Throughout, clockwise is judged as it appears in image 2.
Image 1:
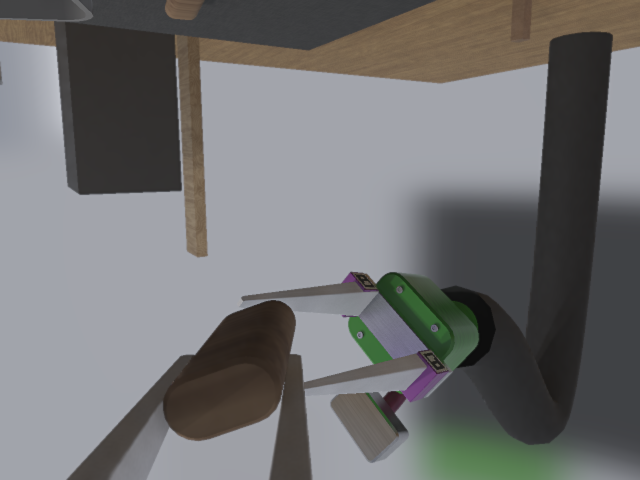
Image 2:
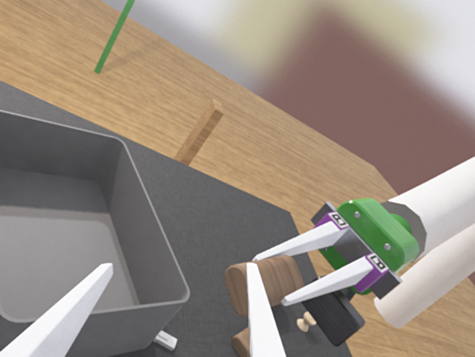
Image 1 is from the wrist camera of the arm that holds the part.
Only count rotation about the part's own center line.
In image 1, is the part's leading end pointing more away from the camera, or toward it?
Away

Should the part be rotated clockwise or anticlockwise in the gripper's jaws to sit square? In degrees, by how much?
19 degrees anticlockwise

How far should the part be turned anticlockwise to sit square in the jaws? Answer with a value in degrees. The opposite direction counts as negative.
19
